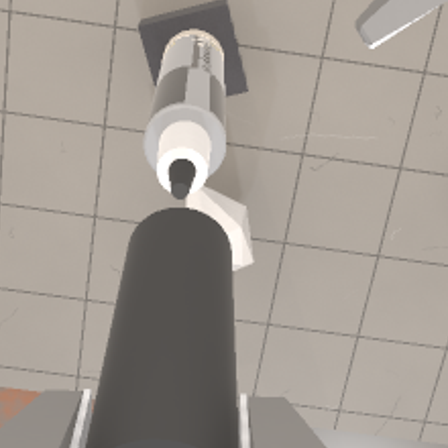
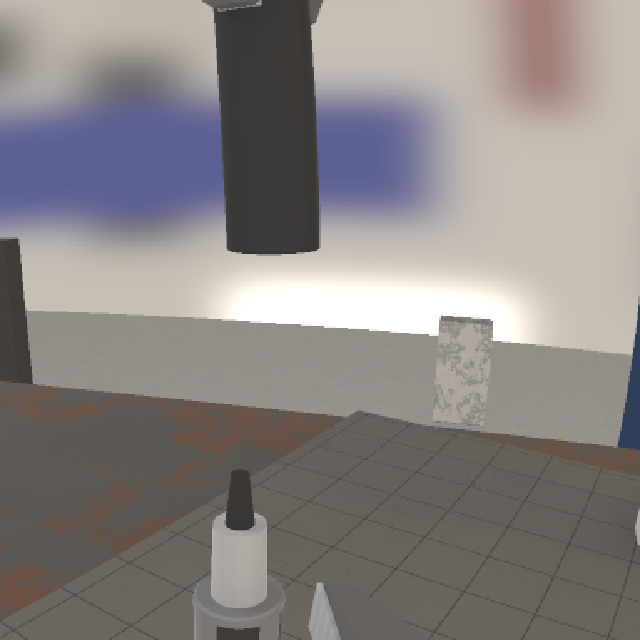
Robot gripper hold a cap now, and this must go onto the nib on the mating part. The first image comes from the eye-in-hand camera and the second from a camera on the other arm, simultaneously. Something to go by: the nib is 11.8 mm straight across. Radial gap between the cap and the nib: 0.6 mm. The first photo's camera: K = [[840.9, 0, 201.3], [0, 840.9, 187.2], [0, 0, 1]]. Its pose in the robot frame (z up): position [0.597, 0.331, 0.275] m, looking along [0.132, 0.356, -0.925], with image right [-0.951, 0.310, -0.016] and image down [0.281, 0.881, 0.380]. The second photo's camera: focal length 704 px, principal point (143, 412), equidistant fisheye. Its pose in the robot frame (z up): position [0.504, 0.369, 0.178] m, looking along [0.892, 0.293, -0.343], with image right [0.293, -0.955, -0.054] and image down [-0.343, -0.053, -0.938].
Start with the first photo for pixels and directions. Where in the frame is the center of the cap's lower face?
(179, 253)

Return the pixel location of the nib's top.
(180, 191)

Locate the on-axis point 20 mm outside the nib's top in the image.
(175, 234)

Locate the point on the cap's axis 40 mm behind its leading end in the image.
(164, 431)

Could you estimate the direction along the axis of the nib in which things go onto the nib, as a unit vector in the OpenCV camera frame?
[0.02, -0.38, 0.93]

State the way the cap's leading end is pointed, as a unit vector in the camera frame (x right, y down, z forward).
[0.02, -0.39, 0.92]

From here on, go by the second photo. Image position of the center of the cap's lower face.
(273, 248)

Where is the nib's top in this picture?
(240, 472)

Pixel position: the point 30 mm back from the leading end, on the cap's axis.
(265, 66)

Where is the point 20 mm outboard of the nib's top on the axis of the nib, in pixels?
(239, 371)

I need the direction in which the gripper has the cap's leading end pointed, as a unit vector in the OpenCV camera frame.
[0.06, 0.94, 0.34]

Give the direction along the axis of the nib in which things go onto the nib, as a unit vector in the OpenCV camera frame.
[0.05, 0.94, 0.34]

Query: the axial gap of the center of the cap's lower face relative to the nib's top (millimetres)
42.6 mm

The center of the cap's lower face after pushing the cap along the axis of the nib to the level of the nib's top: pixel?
(272, 484)

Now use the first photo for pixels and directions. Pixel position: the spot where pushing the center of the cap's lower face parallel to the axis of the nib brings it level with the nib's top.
(188, 154)

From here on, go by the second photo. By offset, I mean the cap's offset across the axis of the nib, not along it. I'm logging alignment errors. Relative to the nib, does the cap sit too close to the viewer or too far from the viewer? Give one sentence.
It sits too close to the viewer.

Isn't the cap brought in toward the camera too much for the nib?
Yes

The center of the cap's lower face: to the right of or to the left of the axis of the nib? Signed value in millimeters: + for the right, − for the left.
6.1

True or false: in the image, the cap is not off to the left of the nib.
True

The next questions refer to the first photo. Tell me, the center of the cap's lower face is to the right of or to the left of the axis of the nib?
Right

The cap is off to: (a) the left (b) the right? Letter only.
b
